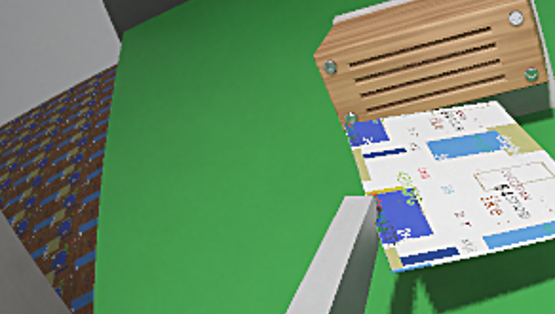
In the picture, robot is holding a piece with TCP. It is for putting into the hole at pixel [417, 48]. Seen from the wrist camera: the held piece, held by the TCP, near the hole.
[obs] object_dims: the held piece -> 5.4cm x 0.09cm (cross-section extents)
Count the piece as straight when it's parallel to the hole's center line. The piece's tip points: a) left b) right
a
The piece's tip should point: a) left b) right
b
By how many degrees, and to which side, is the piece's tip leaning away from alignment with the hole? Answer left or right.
17 degrees, left
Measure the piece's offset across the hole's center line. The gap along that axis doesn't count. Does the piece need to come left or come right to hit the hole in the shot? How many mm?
Left, 7.2 mm
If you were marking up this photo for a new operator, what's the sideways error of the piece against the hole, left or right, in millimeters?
Right, 7.2 mm
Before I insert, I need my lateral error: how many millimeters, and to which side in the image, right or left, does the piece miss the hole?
7.2 mm, right
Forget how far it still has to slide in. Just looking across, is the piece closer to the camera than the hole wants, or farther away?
farther away
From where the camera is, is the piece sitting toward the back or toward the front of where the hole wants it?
back
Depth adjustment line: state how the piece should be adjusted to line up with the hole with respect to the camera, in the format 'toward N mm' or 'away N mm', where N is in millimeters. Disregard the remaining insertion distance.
toward 14.6 mm
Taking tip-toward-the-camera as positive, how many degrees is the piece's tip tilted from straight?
-11 degrees
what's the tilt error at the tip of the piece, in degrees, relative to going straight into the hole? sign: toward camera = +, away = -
-11°
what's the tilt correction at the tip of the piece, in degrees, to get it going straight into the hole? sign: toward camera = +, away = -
+11°
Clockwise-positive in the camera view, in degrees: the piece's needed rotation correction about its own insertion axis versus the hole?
-15°
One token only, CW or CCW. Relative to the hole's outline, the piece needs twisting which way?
CCW
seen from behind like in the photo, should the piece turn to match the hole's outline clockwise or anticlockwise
anticlockwise
